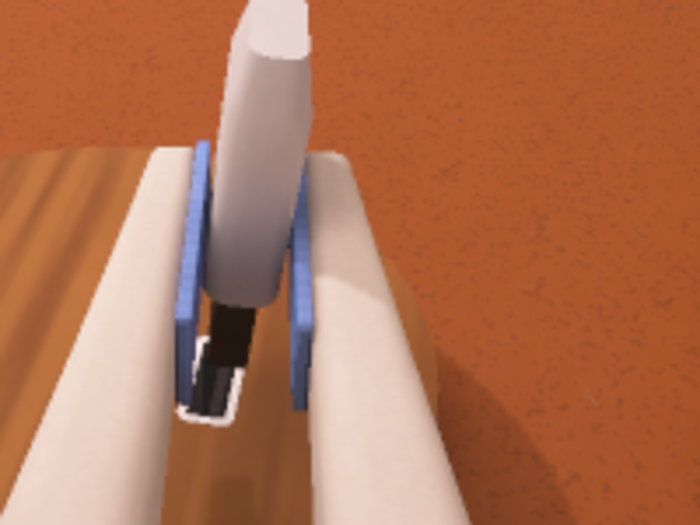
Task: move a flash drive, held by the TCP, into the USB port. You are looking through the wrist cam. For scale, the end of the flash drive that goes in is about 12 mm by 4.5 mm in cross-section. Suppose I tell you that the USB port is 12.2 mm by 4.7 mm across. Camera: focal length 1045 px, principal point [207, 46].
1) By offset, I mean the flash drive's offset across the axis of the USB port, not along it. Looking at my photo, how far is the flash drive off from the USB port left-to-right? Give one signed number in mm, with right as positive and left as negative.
+1.6 mm
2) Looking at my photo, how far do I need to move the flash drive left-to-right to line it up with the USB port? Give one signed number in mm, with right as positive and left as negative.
-1.6 mm
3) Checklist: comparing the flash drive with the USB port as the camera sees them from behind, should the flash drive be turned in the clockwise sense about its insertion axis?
Yes
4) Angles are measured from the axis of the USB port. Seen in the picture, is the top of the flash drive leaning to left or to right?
right
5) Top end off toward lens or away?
toward
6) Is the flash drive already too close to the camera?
Yes
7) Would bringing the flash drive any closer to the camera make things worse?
Yes
